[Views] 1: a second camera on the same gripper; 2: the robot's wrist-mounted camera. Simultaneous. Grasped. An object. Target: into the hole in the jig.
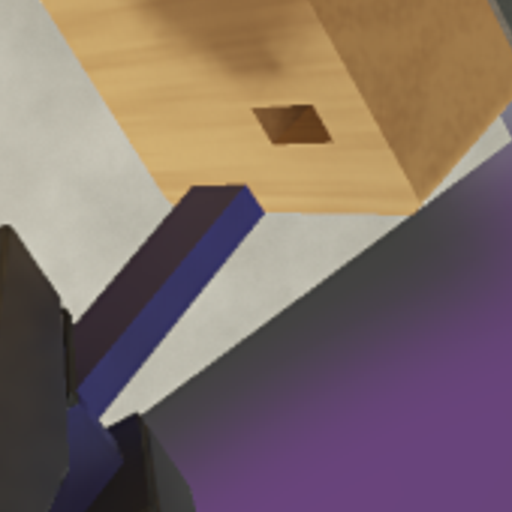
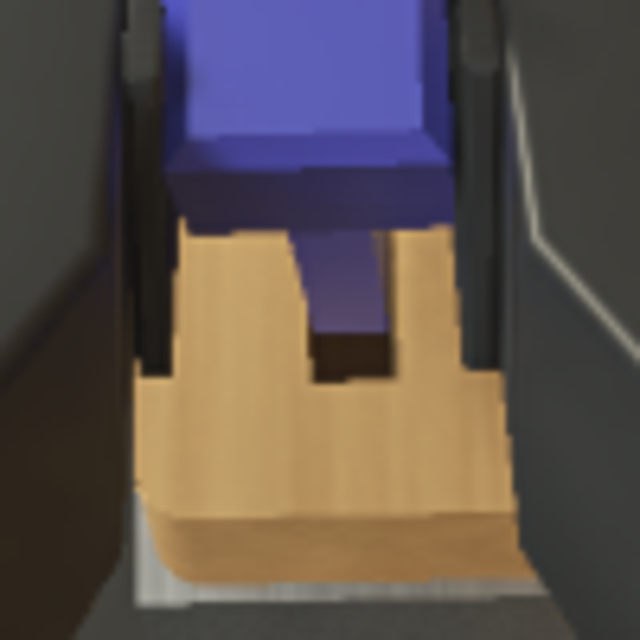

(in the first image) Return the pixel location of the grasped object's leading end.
[227, 199]
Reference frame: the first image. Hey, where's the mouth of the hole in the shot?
[291, 125]
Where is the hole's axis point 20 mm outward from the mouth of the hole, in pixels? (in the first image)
[162, 259]
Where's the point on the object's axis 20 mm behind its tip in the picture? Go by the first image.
[99, 353]
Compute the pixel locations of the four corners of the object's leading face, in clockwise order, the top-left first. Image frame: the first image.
[191, 186], [246, 184], [265, 212], [210, 213]
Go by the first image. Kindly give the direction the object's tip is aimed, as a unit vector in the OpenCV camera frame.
[0.60, -0.66, 0.45]
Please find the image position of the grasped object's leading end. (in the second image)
[349, 253]
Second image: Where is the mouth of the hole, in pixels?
[352, 297]
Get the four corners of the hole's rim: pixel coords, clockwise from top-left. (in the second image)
[306, 216], [394, 214], [399, 381], [309, 383]
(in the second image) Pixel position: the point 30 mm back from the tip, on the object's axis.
[314, 78]
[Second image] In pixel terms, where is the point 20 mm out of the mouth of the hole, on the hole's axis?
[354, 185]
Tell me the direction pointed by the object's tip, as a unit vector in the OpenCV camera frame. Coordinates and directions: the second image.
[0.05, 0.43, 0.90]
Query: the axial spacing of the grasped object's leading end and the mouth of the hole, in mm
11.1 mm
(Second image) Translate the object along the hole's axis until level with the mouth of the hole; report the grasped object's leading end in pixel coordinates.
[348, 311]
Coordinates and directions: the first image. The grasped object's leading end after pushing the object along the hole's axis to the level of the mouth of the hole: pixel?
[297, 126]
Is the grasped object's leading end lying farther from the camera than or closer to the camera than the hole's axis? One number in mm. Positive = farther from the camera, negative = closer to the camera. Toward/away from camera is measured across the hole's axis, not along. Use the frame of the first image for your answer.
-0.5
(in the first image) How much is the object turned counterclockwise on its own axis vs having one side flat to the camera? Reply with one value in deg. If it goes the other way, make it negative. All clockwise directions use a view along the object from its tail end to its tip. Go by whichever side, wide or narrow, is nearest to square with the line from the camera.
-31
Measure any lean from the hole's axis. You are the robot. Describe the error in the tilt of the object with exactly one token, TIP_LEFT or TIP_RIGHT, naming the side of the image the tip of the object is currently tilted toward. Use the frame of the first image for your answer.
TIP_LEFT
